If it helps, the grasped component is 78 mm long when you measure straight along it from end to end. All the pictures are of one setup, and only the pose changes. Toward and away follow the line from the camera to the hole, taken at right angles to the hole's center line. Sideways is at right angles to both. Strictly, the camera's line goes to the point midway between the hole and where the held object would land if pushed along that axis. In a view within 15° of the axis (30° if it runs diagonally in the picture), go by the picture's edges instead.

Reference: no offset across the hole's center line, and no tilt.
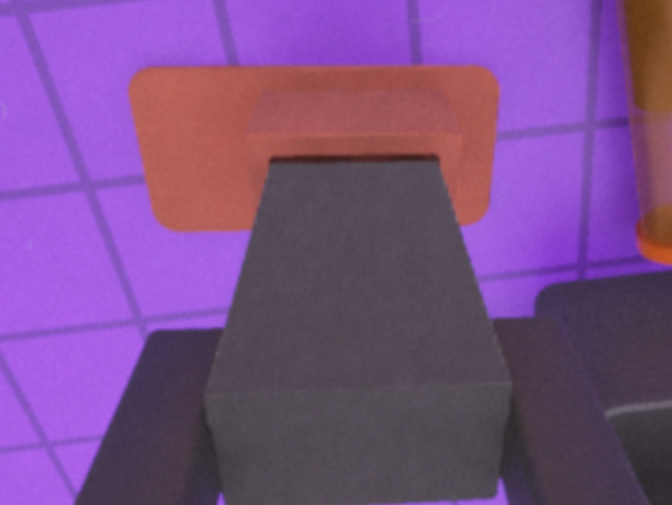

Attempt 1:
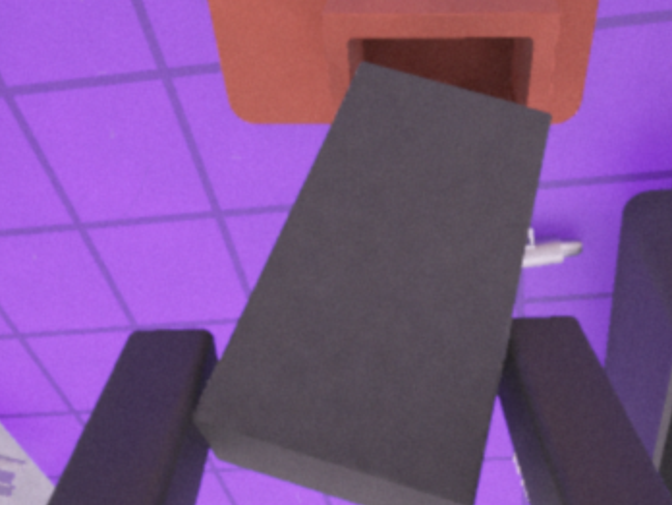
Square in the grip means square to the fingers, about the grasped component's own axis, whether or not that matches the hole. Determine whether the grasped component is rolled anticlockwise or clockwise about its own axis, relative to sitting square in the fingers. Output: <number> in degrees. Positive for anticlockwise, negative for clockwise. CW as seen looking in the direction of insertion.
-3

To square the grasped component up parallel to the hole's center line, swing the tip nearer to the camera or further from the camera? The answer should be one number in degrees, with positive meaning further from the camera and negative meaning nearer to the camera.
17
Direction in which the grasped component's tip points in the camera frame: [0.27, -0.79, 0.55]

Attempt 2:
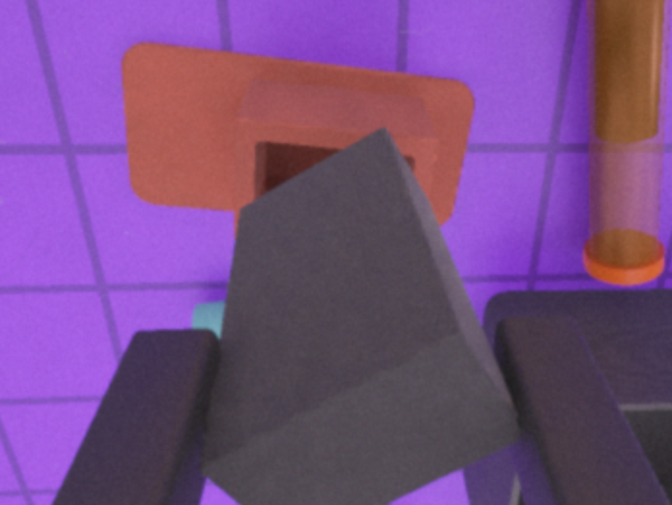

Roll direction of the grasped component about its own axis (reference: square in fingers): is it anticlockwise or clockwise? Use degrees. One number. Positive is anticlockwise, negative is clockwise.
29

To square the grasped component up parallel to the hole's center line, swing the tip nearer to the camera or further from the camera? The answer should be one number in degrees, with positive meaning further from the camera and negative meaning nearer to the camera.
0
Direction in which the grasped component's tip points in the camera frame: [-0.15, -0.50, 0.85]

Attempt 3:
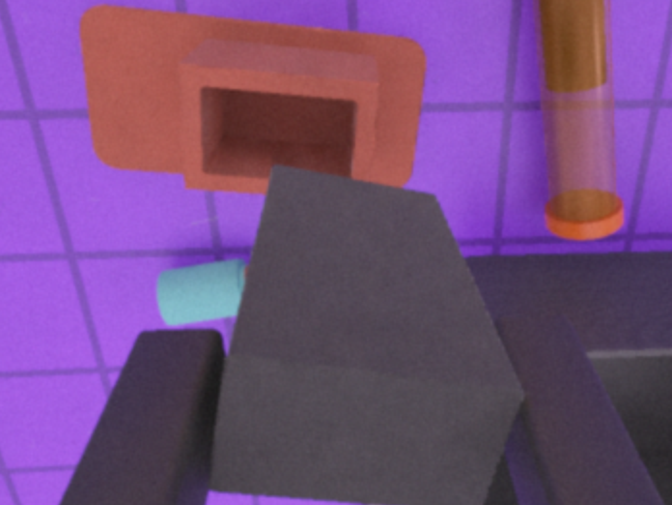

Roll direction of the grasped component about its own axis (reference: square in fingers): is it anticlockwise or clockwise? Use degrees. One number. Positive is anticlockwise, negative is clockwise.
-13

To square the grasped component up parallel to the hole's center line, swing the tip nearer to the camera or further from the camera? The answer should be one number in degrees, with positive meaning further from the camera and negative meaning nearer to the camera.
-3
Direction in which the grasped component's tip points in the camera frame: [-0.11, -0.42, 0.90]

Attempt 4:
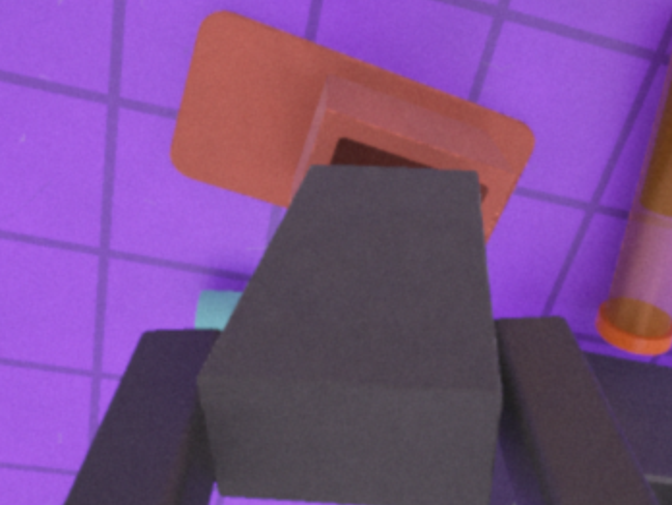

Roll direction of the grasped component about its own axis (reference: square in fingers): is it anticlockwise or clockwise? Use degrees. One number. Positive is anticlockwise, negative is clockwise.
0
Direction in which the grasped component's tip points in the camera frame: [0.06, -0.47, 0.88]

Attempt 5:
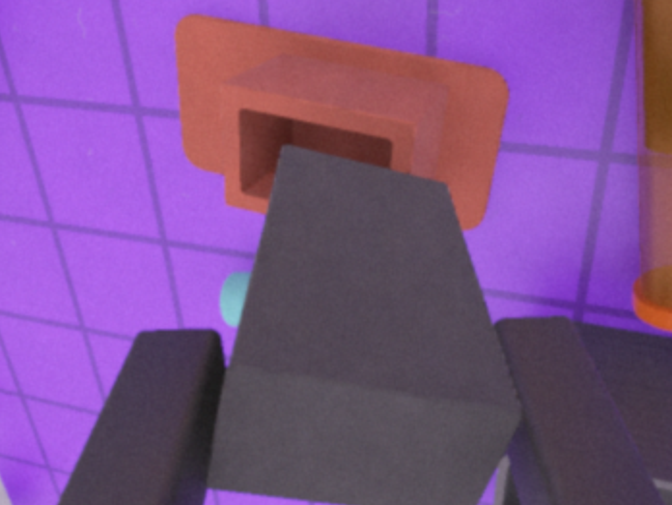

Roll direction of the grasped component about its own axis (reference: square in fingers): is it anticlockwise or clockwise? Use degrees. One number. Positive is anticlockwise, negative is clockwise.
-15
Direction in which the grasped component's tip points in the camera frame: [-0.08, -0.49, 0.87]
